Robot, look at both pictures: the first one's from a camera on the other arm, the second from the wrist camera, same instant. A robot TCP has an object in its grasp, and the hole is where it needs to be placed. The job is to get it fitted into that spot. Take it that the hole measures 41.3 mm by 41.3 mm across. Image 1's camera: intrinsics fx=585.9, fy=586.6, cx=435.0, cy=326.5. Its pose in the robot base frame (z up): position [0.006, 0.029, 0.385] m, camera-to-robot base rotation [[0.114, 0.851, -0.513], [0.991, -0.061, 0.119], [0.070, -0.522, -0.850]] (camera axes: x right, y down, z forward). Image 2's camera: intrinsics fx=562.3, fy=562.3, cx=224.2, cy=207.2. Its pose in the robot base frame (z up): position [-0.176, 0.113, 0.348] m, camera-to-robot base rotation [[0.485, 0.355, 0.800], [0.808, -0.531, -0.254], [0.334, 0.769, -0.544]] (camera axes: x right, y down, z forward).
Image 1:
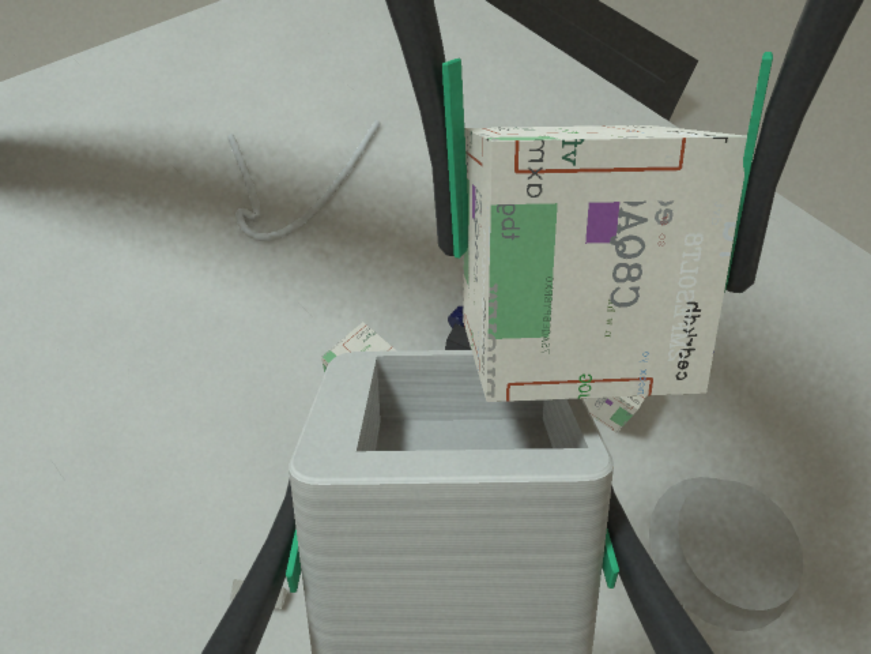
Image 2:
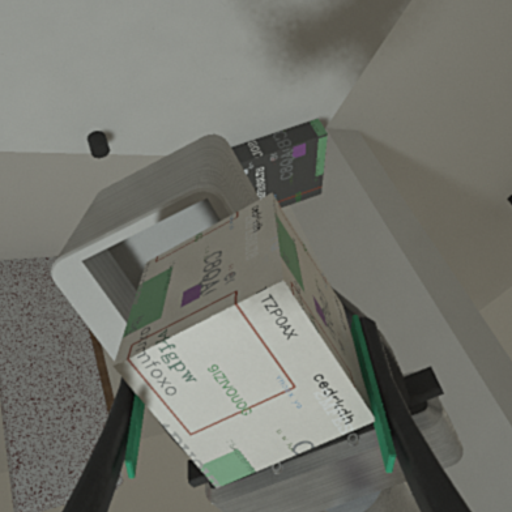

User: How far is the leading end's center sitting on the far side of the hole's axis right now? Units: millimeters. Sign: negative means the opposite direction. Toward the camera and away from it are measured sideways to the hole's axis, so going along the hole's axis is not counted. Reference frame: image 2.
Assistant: -9.4
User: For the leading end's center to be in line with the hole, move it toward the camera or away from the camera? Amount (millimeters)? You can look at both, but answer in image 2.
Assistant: Away, 9.4 mm
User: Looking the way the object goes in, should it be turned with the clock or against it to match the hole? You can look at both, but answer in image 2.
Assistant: With it
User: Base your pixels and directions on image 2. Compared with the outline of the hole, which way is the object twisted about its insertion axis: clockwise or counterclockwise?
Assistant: It's twisted counterclockwise.
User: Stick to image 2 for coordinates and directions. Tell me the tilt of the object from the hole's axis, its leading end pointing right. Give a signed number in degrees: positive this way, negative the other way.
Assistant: 0
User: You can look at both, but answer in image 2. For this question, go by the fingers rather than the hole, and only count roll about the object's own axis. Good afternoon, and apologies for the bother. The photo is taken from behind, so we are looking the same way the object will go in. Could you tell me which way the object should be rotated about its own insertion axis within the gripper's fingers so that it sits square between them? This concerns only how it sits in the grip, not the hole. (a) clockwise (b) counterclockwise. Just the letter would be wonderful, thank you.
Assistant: a
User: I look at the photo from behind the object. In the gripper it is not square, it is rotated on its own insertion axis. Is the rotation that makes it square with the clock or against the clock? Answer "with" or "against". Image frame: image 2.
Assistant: with
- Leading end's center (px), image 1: [567, 352]
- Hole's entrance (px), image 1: [466, 394]
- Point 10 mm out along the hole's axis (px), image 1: [466, 351]
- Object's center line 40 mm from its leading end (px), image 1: [583, 143]
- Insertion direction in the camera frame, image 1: [0.01, 0.93, 0.36]
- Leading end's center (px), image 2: [245, 283]
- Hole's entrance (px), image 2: [180, 287]
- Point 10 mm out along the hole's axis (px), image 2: [176, 306]
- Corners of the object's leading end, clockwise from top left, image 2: [146, 261], [271, 192], [342, 304], [222, 362]
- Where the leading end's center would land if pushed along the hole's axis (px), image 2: [245, 264]
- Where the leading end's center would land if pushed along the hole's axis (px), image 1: [564, 398]
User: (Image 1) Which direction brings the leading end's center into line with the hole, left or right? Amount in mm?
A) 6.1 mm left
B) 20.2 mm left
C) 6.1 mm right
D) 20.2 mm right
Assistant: B
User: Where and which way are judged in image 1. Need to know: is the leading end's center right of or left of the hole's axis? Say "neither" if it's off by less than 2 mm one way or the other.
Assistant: Right
